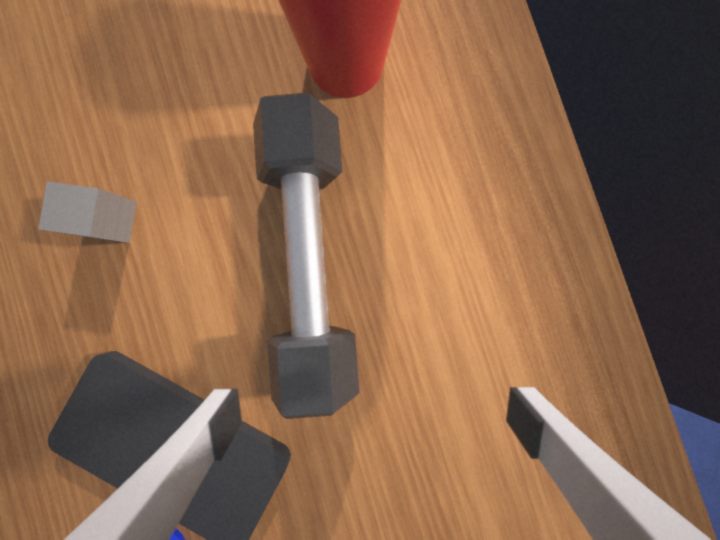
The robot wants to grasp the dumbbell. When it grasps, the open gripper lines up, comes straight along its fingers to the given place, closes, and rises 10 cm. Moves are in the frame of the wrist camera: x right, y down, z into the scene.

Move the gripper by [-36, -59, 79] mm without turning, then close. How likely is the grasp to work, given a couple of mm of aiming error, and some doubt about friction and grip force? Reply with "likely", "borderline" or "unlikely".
borderline

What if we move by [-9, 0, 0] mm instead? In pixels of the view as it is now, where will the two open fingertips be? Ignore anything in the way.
[214, 405] and [480, 403]

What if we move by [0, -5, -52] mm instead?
[108, 525] and [674, 524]

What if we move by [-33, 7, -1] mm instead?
[146, 427] and [415, 425]

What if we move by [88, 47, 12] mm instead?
[473, 507] and [714, 507]

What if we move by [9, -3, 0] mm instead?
[267, 396] and [533, 394]

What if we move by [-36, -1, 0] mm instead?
[141, 403] and [406, 401]

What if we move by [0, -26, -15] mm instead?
[219, 345] and [534, 343]

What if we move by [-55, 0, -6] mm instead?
[70, 413] and [351, 411]
